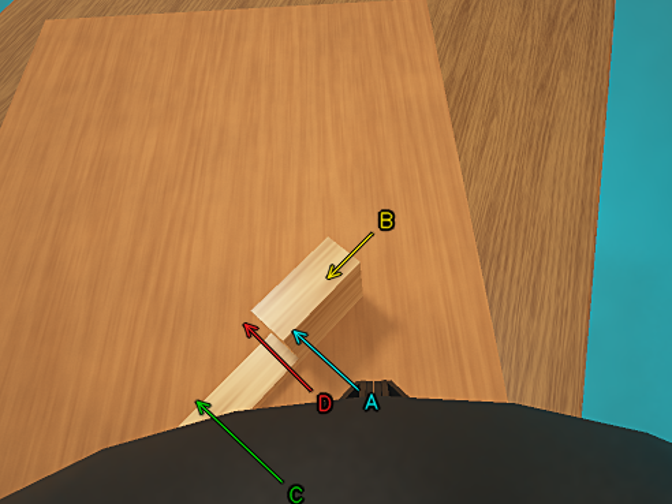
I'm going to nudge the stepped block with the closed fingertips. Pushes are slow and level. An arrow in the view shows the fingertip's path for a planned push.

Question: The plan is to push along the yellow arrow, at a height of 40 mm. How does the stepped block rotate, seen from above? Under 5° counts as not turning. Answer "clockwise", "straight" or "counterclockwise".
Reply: straight
